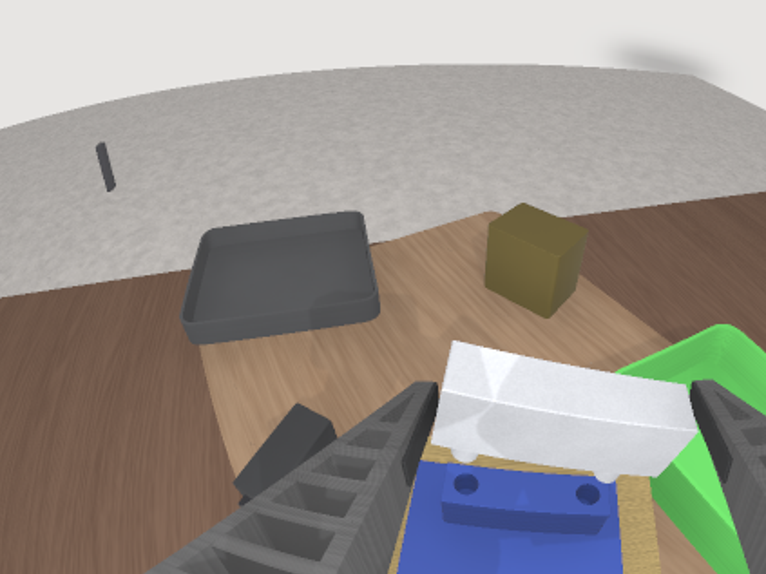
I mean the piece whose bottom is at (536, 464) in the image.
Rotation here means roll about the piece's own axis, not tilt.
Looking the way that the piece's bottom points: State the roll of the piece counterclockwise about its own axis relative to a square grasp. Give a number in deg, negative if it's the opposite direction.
0
